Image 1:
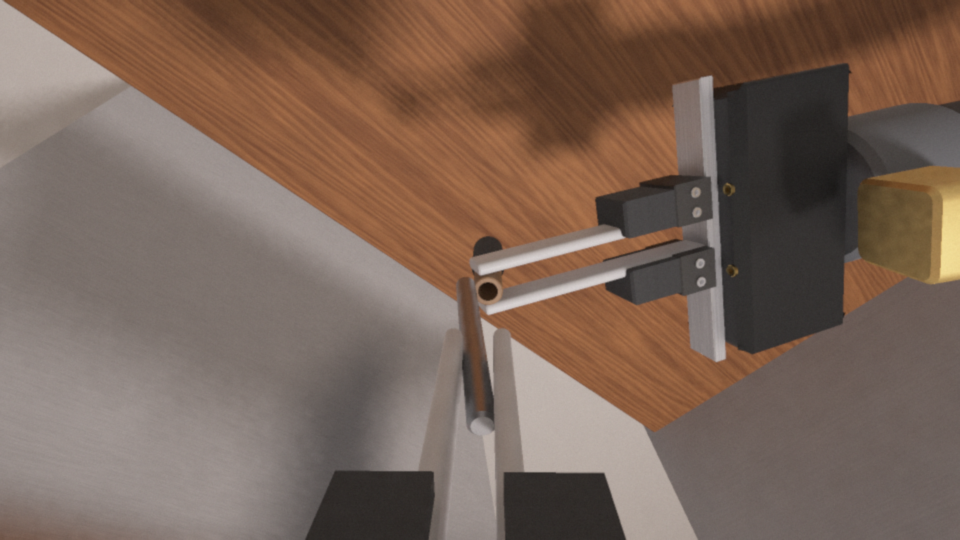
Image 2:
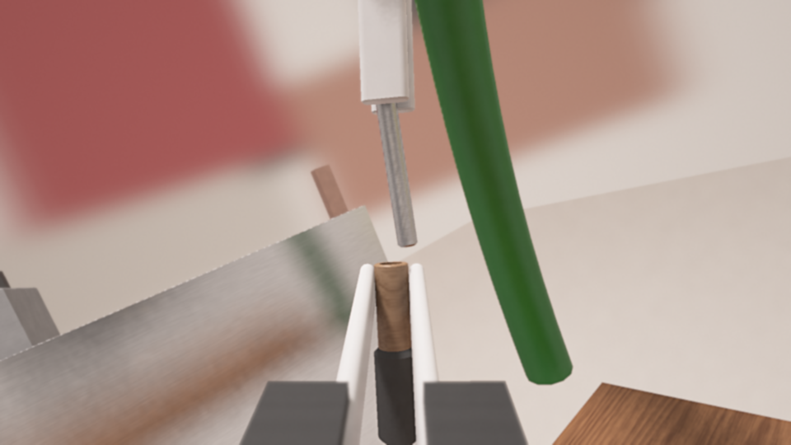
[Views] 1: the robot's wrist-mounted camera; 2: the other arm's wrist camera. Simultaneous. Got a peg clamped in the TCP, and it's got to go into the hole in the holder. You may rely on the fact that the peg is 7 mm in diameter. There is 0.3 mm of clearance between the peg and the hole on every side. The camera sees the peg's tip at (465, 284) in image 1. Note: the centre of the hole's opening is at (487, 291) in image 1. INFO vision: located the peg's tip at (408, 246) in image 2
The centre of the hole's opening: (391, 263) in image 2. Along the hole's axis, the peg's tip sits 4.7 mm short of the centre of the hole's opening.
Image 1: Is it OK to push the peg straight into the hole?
Not yet. Tilt the peg's rear end 6 degrees left and 5 degrees closer to the camera, pivoting on its tip. Move the peg 8.4 mm right and 4.0 mm farther from the camera. Then guide it straight in.
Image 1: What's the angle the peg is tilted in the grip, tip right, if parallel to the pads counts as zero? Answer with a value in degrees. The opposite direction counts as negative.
-5
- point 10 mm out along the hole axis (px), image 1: (487, 301)
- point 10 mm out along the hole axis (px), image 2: (389, 232)
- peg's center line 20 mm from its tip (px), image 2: (399, 187)
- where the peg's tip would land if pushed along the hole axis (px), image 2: (408, 259)
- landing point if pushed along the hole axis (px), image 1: (466, 280)
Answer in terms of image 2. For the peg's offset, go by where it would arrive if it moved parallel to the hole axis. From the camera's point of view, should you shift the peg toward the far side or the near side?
The near side
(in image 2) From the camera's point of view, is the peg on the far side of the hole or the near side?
The far side
